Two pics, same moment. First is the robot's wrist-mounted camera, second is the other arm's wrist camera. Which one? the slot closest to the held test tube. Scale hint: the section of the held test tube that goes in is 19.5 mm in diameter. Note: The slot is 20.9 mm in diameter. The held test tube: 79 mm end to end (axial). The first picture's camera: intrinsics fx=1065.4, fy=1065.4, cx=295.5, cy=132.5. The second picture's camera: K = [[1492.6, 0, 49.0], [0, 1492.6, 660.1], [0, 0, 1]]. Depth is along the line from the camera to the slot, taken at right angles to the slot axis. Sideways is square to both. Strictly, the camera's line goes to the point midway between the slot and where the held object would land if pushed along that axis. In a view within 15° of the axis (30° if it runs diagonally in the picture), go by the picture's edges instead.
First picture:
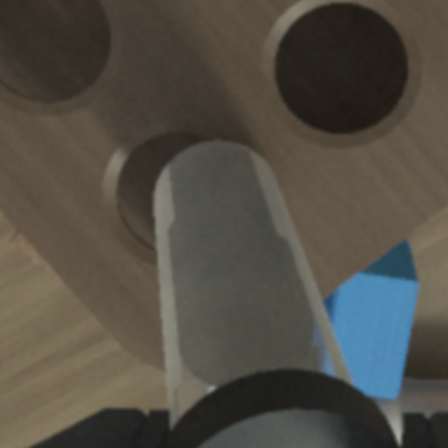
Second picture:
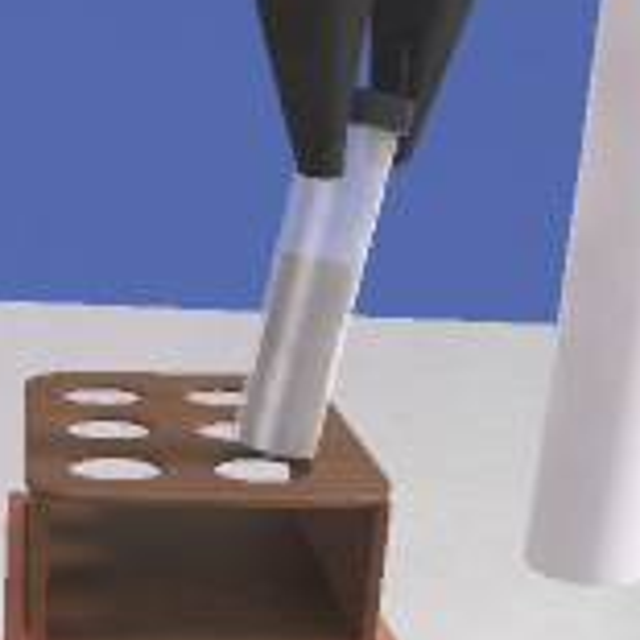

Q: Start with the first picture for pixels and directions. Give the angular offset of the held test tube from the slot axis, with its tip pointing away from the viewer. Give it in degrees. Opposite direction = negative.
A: -1

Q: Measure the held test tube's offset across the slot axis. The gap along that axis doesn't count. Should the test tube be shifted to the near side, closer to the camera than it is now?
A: No

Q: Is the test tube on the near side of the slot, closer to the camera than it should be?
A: Yes

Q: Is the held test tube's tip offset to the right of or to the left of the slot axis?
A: Right

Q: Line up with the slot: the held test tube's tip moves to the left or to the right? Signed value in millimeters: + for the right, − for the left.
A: -5.3
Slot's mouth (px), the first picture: (179, 197)
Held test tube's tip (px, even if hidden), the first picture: (216, 197)
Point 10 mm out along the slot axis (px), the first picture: (170, 216)
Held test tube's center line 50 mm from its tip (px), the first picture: (252, 359)
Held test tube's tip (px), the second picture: (271, 450)
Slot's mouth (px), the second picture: (259, 465)
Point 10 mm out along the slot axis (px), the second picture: (262, 422)
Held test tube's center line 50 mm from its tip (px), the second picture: (326, 229)
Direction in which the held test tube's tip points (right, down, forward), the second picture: [-0.20, 0.93, 0.32]
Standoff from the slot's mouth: 1.9 mm
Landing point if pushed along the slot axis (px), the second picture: (270, 458)
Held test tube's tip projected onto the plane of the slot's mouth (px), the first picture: (217, 193)
